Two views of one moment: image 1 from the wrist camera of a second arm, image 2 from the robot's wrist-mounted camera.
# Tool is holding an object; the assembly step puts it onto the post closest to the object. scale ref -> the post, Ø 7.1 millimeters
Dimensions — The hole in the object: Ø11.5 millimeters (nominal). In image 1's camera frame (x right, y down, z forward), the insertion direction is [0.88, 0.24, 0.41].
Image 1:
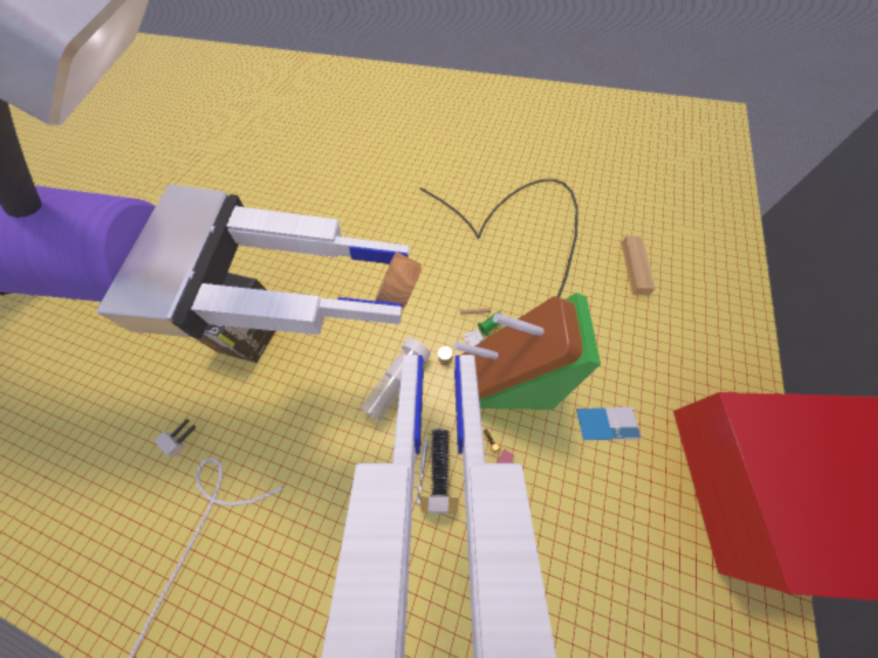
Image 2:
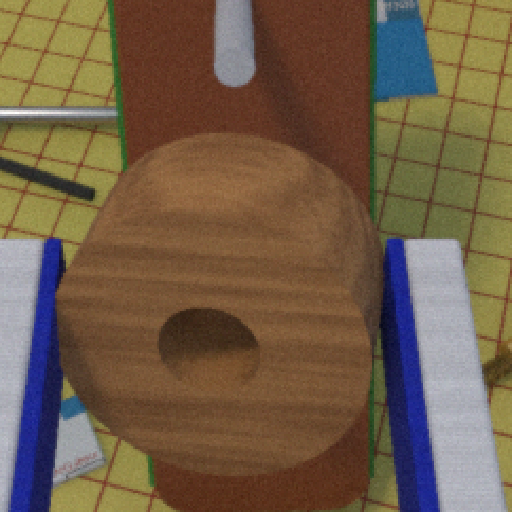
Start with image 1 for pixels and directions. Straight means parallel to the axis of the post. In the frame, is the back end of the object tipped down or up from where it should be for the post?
up
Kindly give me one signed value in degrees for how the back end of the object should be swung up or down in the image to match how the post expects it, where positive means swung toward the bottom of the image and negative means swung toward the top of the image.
+7°
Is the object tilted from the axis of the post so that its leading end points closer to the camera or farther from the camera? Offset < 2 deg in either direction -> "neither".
closer
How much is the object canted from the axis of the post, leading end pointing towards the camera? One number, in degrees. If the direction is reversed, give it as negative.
+10
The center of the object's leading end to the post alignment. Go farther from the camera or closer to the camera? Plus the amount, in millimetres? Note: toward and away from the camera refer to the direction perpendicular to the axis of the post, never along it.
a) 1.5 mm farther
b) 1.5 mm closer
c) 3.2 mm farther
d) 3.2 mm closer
a
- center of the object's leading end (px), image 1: (409, 288)
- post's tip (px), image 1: (496, 317)
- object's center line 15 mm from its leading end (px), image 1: (388, 278)
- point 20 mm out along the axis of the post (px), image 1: (473, 310)
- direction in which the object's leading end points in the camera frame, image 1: [0.89, 0.39, 0.26]
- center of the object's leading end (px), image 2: (238, 262)
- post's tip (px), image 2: (234, 67)
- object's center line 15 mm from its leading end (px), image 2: (213, 336)
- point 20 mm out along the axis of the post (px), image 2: (235, 111)
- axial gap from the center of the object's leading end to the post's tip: 71.9 mm
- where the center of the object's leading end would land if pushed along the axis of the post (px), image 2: (234, 57)
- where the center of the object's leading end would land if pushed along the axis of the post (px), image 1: (497, 316)
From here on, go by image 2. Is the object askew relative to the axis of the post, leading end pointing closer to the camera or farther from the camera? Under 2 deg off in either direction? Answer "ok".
closer
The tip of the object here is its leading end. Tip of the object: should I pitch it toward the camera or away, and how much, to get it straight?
Away, 4°
